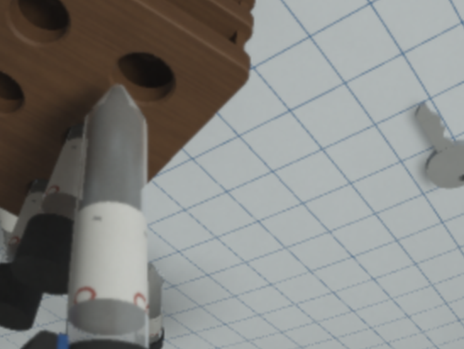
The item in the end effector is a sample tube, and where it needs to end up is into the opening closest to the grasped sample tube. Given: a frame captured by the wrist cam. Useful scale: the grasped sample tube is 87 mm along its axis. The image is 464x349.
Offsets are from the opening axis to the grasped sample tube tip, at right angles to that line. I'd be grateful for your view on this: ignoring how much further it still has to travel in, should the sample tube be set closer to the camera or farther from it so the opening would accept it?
farther
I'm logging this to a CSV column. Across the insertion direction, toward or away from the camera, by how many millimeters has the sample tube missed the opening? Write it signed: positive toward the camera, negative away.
2.2
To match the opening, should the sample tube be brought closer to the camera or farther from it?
Farther
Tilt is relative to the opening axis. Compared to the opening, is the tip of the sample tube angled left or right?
Left.
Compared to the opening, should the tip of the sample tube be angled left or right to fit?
Right.
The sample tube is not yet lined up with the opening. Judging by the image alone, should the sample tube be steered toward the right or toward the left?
Toward the right
